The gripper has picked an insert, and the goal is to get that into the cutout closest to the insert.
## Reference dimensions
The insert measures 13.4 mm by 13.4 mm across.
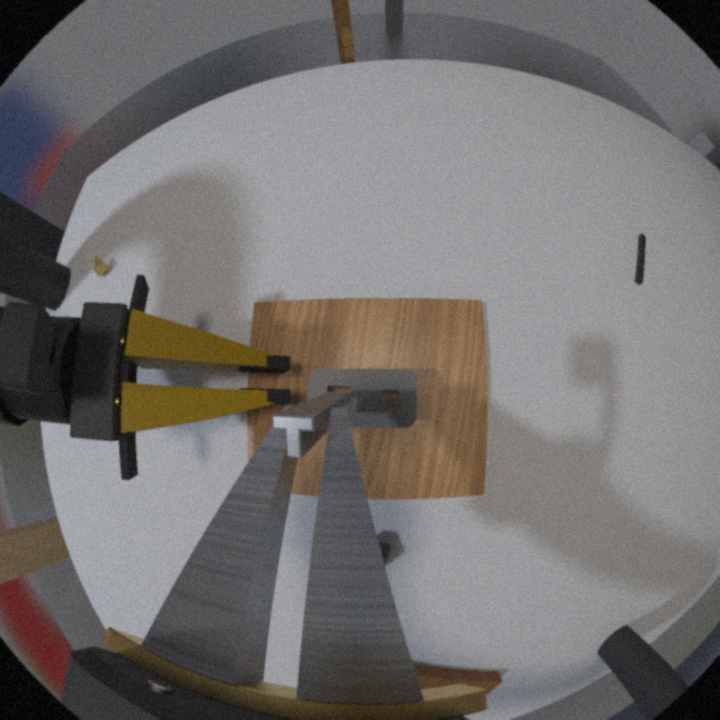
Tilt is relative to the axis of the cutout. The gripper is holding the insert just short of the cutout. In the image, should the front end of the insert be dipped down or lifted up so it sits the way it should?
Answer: down
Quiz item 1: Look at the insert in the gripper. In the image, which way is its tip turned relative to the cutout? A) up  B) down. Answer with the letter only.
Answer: A
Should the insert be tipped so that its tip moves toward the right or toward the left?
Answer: Its tip should move toward the left.
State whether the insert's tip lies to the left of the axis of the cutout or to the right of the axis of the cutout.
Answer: Right
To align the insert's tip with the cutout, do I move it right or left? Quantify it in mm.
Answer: 2.3 mm left
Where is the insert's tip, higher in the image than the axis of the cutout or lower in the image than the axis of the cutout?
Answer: Lower
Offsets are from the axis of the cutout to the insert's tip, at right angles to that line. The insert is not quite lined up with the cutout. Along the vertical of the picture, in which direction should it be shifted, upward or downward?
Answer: Upward
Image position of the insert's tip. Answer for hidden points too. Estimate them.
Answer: [338, 404]
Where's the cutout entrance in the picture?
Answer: [338, 397]
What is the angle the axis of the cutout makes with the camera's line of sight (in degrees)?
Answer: 9
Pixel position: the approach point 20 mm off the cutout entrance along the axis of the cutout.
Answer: [333, 397]
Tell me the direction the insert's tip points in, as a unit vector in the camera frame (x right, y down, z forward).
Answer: [0.09, 0.01, 1.00]
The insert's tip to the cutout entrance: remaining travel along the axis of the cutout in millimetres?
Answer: Hard to tell when looking along the axis: roughly 10 to 29 mm. A side view would settle it.
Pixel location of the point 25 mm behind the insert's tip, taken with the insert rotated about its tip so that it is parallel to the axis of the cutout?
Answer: [330, 405]
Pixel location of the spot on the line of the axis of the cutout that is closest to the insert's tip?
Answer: [334, 397]
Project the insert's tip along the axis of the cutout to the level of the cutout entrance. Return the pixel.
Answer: [342, 403]
